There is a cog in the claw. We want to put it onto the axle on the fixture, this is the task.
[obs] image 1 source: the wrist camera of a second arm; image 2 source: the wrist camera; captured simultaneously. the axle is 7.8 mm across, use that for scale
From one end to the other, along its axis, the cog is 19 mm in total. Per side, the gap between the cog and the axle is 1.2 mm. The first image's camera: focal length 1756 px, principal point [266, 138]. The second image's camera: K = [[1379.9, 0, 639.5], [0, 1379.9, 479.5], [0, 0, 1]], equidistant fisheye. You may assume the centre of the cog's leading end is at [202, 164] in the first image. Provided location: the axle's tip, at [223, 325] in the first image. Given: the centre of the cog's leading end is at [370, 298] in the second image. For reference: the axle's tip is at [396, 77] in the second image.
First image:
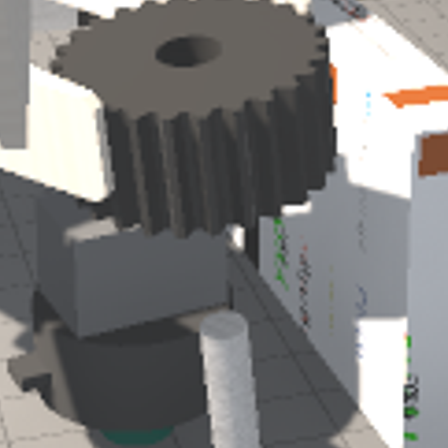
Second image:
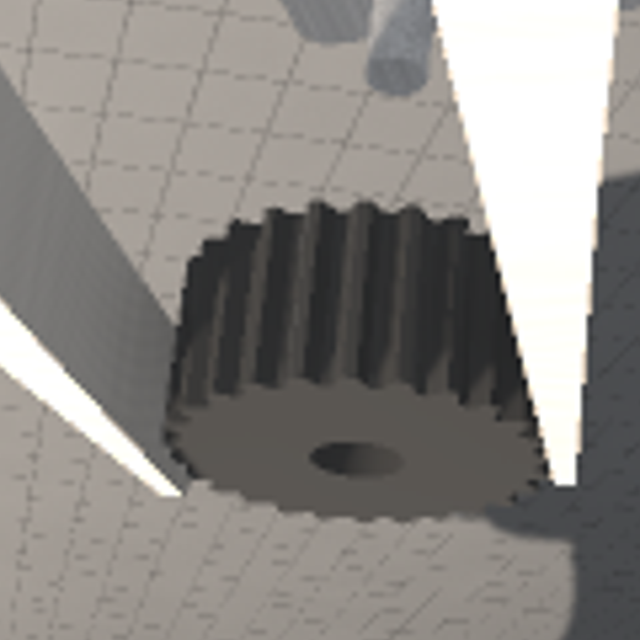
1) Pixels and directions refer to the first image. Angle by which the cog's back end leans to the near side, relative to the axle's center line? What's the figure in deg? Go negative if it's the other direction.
0
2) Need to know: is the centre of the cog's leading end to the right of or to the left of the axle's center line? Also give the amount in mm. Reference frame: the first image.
0 mm
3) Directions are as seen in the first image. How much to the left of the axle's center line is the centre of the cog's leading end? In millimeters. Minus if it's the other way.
0
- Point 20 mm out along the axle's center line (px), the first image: [211, 220]
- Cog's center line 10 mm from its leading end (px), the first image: [195, 106]
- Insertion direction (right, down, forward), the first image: [0.08, 0.87, 0.48]
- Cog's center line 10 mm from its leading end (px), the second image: [363, 379]
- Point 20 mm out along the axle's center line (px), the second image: [384, 215]
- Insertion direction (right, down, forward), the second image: [-0.02, -0.93, 0.36]
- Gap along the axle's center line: 31 mm
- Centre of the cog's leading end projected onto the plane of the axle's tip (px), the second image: [389, 79]
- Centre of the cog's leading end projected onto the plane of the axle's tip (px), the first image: [221, 328]
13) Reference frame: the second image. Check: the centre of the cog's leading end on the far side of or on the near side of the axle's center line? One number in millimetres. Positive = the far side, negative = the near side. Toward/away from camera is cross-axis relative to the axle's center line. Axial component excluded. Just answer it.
+1
